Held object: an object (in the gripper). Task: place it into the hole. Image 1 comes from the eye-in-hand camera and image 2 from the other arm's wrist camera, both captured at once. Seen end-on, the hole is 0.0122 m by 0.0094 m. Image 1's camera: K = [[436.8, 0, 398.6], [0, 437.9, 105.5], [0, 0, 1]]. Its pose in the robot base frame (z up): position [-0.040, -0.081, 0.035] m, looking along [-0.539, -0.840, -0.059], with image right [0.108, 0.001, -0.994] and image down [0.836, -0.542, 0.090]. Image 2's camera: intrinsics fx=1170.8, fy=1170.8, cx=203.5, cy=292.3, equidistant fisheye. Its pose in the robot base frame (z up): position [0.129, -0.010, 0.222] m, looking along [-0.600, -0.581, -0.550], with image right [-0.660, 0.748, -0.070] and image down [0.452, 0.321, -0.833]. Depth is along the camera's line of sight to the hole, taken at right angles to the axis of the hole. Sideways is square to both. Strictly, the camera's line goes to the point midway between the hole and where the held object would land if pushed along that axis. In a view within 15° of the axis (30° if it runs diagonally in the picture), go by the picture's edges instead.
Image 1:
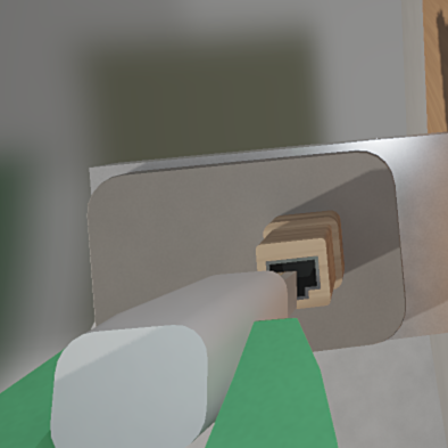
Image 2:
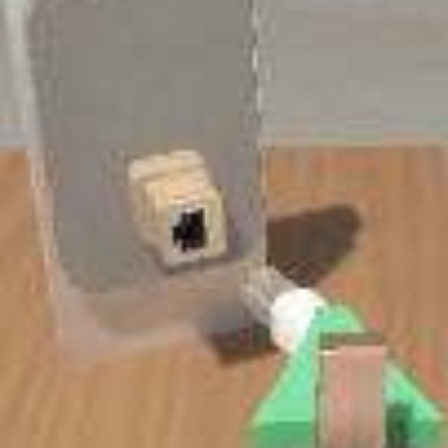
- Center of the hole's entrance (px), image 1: [293, 275]
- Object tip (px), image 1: [266, 291]
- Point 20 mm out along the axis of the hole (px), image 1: [276, 307]
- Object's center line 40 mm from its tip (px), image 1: [165, 365]
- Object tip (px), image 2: [260, 288]
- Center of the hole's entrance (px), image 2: [192, 230]
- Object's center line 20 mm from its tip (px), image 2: [302, 325]
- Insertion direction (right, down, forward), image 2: [-0.29, -0.51, 0.81]
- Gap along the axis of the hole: 32.1 mm
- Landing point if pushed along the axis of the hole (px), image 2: [221, 229]
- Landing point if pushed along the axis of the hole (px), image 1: [296, 243]
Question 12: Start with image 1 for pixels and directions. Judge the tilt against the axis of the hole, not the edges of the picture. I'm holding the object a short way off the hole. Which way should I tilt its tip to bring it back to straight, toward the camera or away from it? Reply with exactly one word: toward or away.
toward
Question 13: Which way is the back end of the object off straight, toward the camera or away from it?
Toward the camera, by 9°.
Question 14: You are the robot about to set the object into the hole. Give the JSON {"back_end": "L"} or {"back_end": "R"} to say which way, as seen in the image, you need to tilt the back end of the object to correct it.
{"back_end": "R"}
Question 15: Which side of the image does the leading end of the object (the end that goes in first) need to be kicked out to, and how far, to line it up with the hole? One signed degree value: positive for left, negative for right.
7°
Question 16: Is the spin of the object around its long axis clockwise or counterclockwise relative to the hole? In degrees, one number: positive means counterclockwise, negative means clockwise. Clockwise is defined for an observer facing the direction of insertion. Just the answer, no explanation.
-2
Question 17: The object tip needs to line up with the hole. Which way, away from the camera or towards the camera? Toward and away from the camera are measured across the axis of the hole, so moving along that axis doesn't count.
Away
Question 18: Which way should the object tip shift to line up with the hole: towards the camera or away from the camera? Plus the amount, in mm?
Away, 7.6 mm
